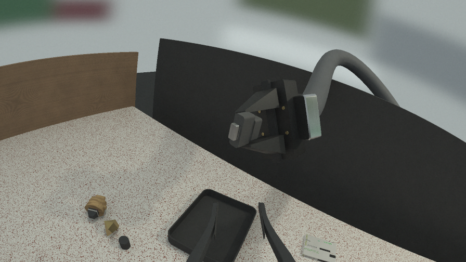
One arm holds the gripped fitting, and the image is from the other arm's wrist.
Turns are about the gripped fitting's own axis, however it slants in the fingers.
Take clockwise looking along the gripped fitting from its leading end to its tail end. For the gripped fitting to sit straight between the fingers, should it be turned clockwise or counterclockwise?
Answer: Counterclockwise
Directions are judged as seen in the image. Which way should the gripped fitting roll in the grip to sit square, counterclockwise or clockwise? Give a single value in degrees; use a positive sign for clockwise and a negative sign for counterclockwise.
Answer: -28
